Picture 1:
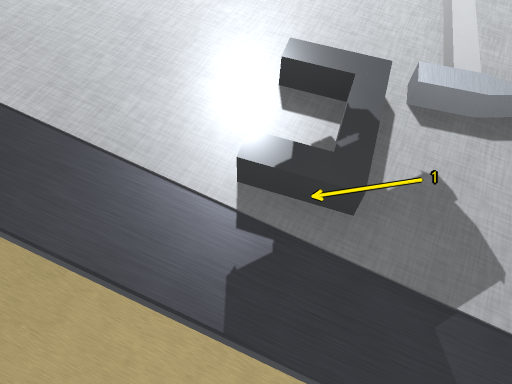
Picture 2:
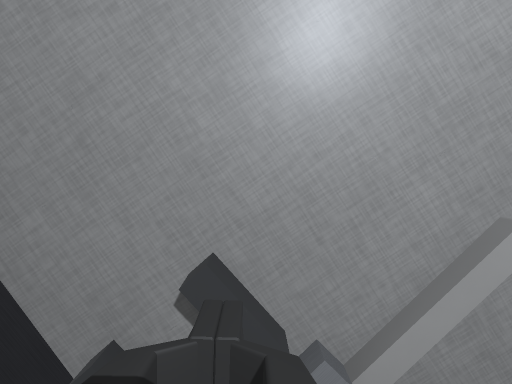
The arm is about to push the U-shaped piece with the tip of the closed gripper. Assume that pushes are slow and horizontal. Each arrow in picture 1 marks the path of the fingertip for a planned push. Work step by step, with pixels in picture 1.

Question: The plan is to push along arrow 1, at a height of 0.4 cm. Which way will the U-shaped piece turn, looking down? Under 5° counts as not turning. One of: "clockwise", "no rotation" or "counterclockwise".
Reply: Center of mass: (331, 121)
Path: (420, 179) to (313, 196)
Looking along the push, its line passes 5.4 cm left of the center of mass.
Pushing on the left turns it clockwise.
Answer: clockwise
